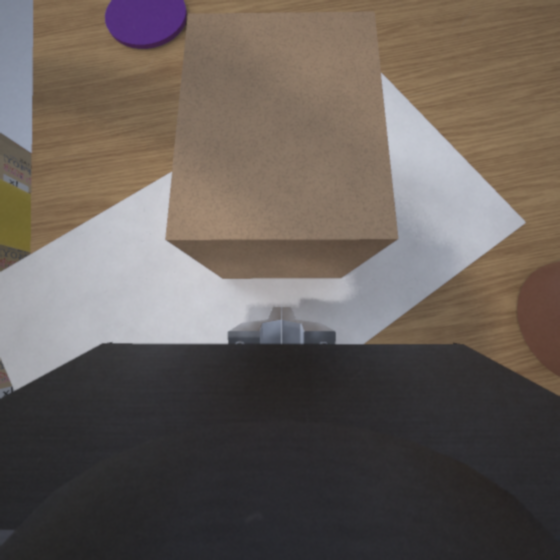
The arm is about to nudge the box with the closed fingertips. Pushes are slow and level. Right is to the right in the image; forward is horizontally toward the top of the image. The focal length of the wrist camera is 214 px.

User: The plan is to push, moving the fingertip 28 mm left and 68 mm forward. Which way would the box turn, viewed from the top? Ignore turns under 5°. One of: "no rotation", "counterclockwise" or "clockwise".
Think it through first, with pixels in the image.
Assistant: The push goes from [281, 325] to [242, 226].
In the image, it goes mostly up.
The center of mass is at [281, 175].
The push's line passes left of the center of mass.
Pushing up, left of the center of mass, turns it clockwise.
Answer: clockwise
